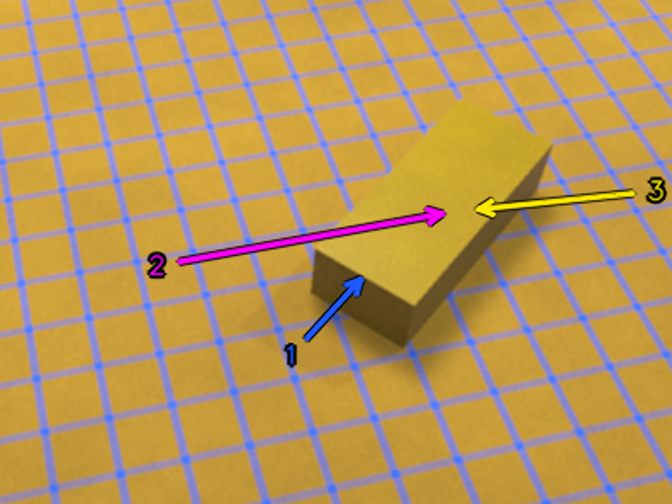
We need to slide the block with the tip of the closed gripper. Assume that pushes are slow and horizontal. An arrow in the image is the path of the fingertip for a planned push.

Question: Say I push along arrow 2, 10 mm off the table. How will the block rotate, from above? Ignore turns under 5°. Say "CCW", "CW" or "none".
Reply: CCW
